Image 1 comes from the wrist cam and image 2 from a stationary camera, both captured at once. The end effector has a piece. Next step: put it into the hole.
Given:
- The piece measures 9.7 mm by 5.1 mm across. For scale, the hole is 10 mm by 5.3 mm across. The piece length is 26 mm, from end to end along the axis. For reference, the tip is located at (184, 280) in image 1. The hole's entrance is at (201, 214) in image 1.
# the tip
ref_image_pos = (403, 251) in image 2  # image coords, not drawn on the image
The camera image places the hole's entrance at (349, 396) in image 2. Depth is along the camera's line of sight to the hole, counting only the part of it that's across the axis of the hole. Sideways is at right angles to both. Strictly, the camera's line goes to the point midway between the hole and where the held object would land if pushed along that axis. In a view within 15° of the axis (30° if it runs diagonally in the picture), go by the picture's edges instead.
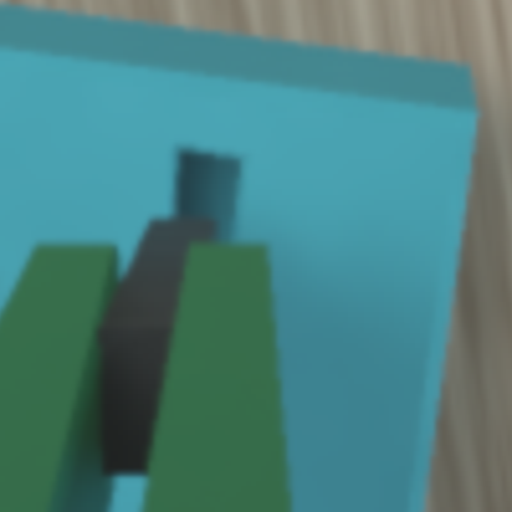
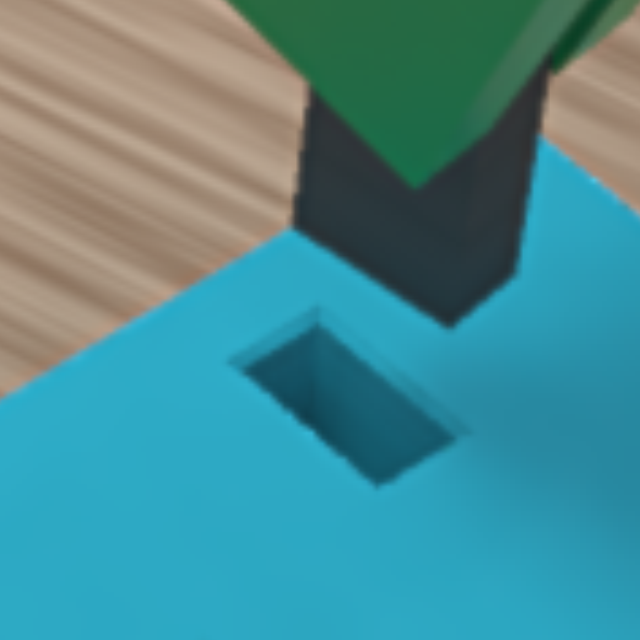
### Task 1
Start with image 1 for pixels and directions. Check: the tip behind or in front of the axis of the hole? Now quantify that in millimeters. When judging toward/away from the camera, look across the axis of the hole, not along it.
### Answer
behind, 1.9 mm
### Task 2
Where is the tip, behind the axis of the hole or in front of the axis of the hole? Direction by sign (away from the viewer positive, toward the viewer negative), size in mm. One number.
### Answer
+1.9
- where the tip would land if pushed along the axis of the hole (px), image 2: (378, 418)
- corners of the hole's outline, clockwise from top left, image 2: (240, 362), (319, 314), (458, 431), (379, 481)
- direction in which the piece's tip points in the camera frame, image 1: [0.09, -0.12, 0.99]
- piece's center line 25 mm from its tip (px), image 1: (140, 399)
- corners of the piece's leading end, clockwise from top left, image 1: (150, 218), (216, 218), (218, 342), (153, 341)
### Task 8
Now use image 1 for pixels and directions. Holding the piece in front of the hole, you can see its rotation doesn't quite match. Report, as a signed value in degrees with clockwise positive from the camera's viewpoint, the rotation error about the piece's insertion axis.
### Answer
-8 degrees
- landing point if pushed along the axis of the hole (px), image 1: (201, 237)
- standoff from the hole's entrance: 11.8 mm
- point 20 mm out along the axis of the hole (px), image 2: (389, 107)
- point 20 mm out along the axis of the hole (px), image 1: (173, 288)
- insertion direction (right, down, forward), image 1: [0.09, -0.12, 0.99]
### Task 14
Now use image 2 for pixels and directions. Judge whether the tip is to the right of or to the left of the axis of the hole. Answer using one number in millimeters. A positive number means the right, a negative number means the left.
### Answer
+1.6
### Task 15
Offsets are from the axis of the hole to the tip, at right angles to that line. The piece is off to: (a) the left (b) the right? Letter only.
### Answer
b
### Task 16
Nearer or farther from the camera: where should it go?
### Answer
farther
